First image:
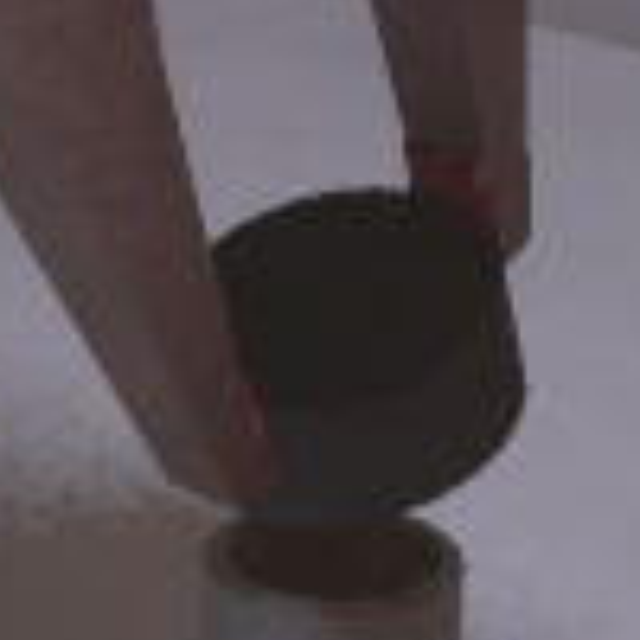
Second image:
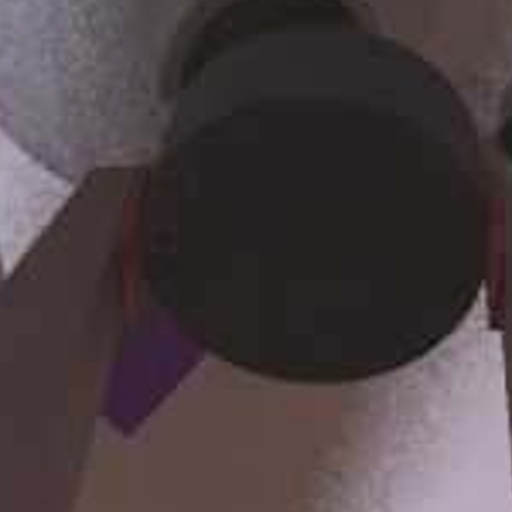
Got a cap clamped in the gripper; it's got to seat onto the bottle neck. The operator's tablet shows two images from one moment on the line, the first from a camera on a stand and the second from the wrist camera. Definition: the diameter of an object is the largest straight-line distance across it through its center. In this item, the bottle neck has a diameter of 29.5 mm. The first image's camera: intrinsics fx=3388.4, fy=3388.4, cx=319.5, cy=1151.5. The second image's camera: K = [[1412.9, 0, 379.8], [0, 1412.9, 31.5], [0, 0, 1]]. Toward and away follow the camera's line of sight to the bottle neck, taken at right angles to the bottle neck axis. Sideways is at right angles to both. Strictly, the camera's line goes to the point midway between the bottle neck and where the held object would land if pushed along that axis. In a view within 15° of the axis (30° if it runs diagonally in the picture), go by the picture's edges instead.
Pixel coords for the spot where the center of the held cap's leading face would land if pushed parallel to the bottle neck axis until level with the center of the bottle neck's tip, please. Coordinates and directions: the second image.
(278, 96)
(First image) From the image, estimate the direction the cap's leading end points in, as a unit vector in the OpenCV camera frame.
[0.21, 0.61, 0.76]
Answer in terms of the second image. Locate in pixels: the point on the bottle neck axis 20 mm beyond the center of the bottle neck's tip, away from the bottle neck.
(329, 156)
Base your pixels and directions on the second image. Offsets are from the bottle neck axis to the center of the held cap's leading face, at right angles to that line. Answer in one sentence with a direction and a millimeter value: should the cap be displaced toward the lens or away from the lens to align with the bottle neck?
It should be displaced 2.7 mm toward the lens.
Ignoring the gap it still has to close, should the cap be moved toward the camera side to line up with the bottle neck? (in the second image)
Yes
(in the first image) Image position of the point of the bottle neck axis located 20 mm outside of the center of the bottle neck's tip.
(340, 382)
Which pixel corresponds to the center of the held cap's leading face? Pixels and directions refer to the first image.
(360, 414)
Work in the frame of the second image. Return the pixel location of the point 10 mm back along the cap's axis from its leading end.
(317, 216)
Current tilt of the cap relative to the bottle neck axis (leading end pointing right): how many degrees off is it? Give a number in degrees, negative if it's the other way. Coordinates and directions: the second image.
19
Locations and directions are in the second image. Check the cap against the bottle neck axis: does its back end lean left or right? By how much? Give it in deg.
19° left
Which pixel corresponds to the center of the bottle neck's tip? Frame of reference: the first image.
(333, 553)
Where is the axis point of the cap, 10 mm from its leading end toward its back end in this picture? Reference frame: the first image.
(342, 340)
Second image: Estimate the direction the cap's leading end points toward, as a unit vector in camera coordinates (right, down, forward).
[0.02, -0.45, 0.89]
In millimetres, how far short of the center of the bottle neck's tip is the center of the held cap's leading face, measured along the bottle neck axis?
17.2 mm
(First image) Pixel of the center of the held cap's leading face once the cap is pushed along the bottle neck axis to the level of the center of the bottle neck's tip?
(354, 561)
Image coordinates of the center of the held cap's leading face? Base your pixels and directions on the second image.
(322, 165)
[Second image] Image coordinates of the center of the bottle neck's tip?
(277, 75)
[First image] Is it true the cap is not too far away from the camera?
Yes
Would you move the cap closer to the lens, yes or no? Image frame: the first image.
No
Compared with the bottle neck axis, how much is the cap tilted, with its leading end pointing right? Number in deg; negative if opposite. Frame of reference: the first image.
14
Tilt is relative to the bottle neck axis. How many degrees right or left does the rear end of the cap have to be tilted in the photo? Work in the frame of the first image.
14° right.
